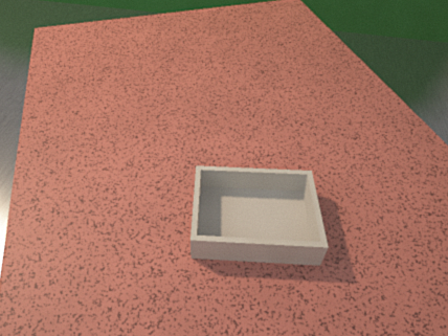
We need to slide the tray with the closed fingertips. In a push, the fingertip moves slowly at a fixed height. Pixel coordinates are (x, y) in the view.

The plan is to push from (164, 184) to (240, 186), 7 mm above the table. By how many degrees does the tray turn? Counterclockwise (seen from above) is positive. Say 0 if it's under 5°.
-28
